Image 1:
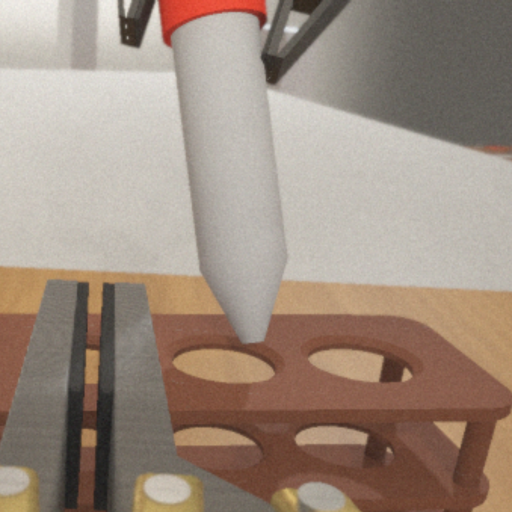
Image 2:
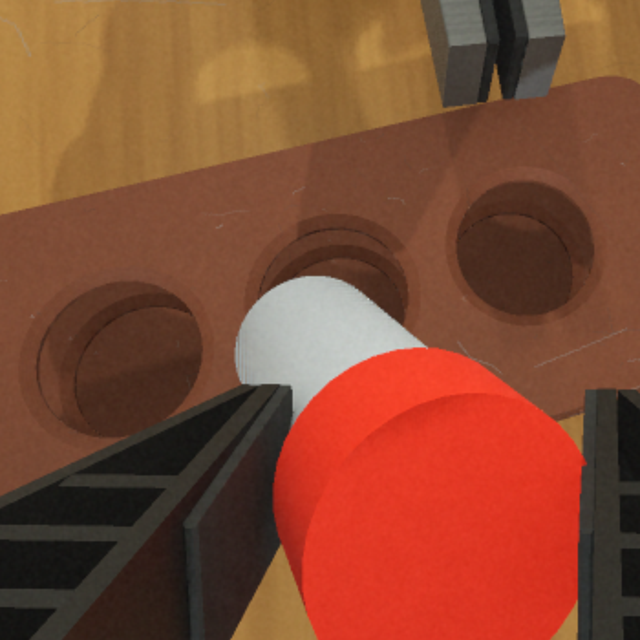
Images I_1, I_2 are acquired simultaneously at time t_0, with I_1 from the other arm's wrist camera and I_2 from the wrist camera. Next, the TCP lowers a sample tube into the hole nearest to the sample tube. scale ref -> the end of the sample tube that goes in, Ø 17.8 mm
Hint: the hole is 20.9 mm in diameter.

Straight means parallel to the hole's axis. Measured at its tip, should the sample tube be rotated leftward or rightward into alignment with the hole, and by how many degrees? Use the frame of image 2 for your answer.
Rightward, 14°

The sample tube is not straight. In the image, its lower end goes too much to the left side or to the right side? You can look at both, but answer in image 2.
left

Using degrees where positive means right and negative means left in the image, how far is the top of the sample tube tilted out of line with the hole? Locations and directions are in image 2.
14°

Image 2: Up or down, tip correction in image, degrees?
Down 20°

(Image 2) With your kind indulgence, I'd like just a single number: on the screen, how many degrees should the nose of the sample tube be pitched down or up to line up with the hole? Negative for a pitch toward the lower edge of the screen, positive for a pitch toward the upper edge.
-20°

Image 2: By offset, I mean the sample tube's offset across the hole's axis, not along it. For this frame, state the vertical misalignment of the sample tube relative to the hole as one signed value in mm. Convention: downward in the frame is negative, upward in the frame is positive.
-4.1 mm

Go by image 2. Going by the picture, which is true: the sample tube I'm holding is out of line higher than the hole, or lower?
lower

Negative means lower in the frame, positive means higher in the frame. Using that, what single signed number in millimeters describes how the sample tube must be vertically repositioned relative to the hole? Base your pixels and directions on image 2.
+4.1 mm

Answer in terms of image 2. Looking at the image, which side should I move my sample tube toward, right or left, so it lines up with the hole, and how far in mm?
Right, 5.3 mm
